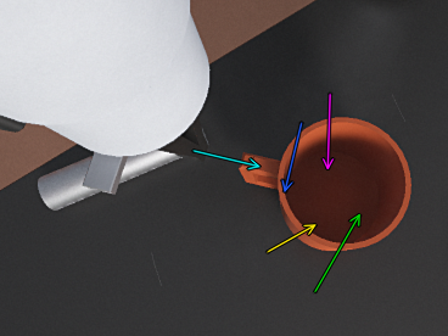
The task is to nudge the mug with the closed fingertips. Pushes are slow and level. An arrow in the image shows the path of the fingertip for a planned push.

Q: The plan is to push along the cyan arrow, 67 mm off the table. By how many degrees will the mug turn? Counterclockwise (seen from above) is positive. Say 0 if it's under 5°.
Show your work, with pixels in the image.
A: The push goes from (193, 150) to (258, 166).
In the image, it goes mostly right.
The center of mass is at (328, 190). Projected to the push's height, it's at (332, 184).
The push's line passes through the center of mass.
Pushing right, through the center of mass, slides it with almost no turn.
Answer: 0
